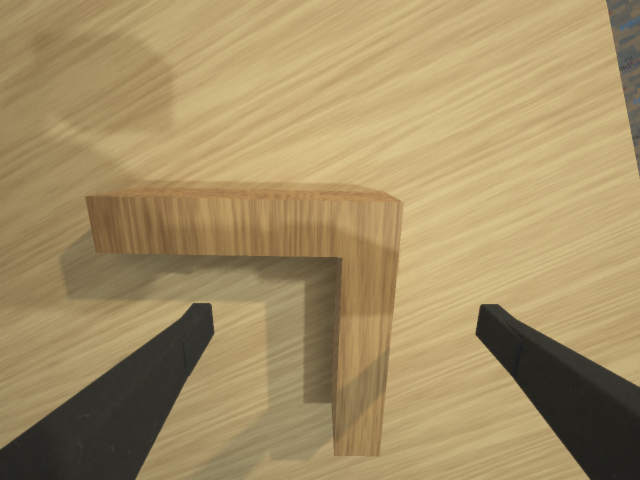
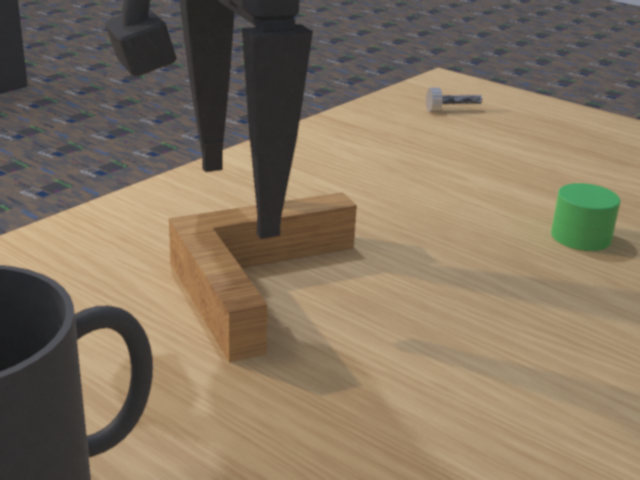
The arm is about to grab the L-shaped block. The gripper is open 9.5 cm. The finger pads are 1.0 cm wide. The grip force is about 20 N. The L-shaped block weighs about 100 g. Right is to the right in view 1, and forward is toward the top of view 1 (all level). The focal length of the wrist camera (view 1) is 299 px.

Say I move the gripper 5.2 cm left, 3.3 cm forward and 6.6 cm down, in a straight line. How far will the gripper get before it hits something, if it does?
About 3.3 cm

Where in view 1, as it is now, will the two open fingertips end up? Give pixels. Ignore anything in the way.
(153, 199) and (328, 200)

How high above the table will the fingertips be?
-1.6 cm

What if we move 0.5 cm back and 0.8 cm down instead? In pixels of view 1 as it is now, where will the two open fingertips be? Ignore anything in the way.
(221, 318) and (464, 319)

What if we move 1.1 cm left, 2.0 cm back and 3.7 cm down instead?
(220, 315) and (411, 316)

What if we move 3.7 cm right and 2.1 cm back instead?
(316, 367) and (565, 367)
